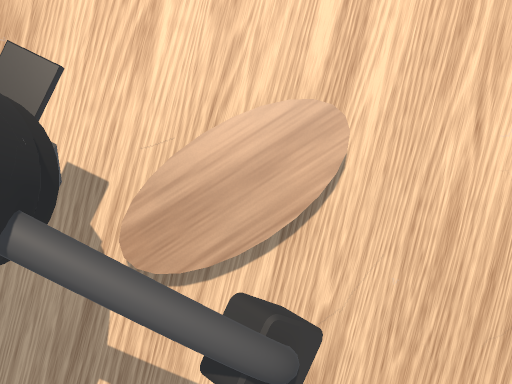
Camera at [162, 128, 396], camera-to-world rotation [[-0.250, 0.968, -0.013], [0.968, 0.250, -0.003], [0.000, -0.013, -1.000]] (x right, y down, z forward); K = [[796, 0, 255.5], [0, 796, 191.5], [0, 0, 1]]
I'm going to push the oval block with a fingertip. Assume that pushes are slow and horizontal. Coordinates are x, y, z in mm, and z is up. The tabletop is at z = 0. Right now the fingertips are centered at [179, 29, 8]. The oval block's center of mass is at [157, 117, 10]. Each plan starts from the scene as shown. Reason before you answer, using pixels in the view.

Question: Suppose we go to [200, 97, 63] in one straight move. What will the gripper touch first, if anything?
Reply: Path of the gripper's tip: [49, 186] to [161, 271]
Height above the table: 8 mm to 63 mm
Nothing is in the way.
Answer: Nothing

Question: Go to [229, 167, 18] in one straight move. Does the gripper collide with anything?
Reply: Path of the gripper's tip: [49, 186] to [300, 359]
Height above the table: 8 mm to 18 mm
After 36 mm, a finger hits the oval block at [122, 221].
Answer: Yes

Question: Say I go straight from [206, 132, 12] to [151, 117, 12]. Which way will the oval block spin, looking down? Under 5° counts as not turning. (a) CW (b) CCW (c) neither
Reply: Center of mass: [235, 186]
Path: [240, 293] to [237, 175]
Looking along the push, its line passes 1 mm right of the center of mass.
That leaves almost no lever to turn it.
Answer: c

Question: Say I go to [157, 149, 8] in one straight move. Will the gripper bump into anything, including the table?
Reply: Path of the gripper's tip: [49, 186] to [299, 203]
Height above the table: 8 mm to 8 mm
After 39 mm, a finger hits the oval block at [129, 209].
Answer: Yes

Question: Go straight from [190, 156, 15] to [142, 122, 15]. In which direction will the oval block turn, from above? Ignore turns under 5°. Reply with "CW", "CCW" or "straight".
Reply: Center of mass: [235, 186]
Path: [297, 274] to [253, 158]
Looking along the push, its line passes 13 mm right of the center of mass.
Pushing on the right turns it counterclockwise.
Answer: CCW
